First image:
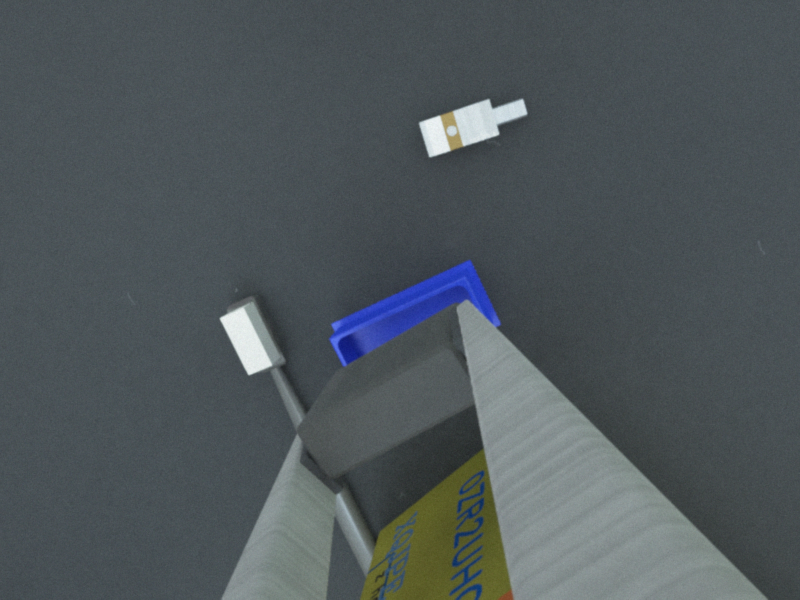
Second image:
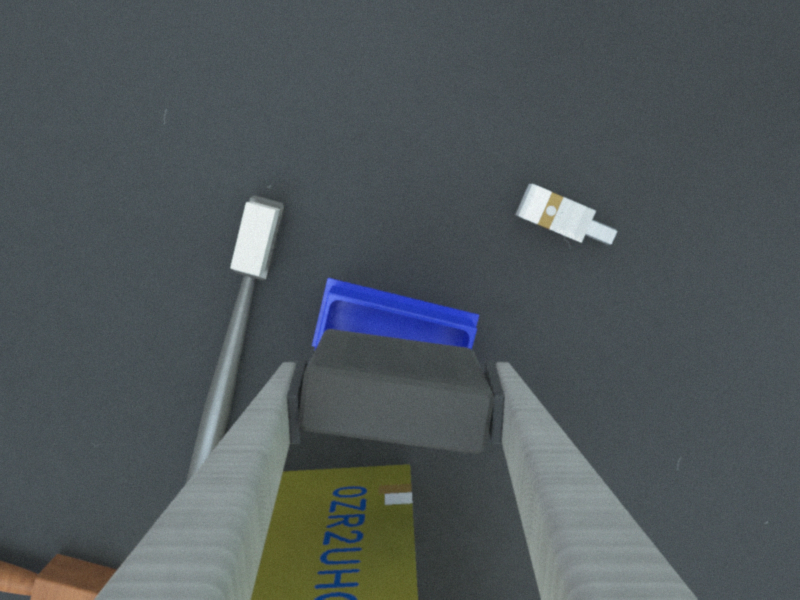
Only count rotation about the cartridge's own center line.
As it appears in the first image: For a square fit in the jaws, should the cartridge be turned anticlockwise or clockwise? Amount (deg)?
anticlockwise, 8 degrees

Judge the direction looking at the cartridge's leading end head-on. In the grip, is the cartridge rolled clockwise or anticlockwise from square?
anticlockwise
